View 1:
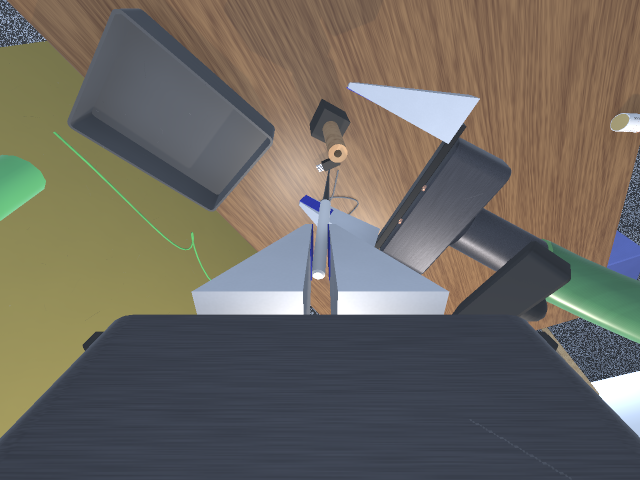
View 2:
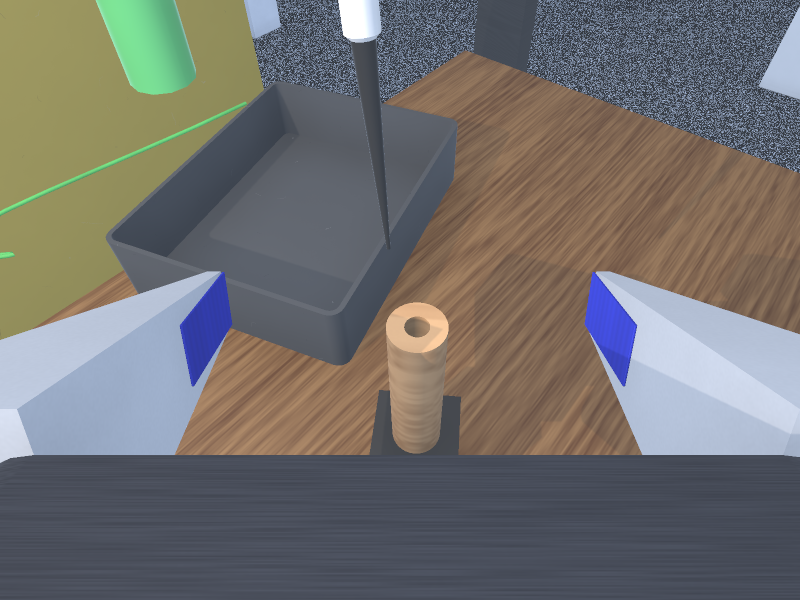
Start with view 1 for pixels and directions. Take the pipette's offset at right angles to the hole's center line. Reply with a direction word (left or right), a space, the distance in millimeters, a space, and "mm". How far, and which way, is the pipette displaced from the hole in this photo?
left 10.5 mm
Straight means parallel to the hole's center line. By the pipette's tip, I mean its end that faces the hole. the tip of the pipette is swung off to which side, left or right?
right
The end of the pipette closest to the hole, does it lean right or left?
It leans right.
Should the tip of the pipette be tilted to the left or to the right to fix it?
The tip should be tilted to the left.
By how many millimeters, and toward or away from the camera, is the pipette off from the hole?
1.0 mm away from the camera.
